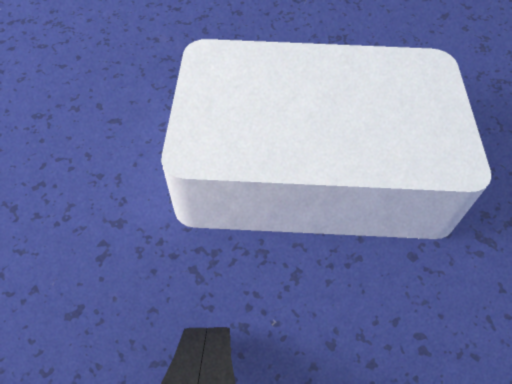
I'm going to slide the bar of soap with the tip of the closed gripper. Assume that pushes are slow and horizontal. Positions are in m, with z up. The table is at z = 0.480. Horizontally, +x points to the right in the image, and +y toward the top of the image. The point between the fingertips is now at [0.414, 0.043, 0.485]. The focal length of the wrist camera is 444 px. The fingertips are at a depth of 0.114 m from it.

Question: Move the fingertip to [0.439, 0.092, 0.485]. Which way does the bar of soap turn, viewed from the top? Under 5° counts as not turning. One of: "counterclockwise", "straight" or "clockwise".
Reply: straight

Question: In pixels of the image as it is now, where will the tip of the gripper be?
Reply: [297, 177]
